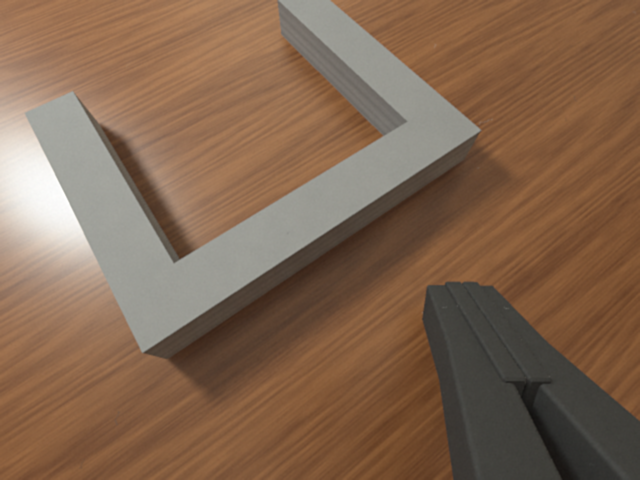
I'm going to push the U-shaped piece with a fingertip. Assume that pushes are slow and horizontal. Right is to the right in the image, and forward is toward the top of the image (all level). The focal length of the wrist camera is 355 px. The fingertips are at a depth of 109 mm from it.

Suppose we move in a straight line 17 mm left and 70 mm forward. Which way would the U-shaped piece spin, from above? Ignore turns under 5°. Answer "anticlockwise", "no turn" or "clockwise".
anticlockwise
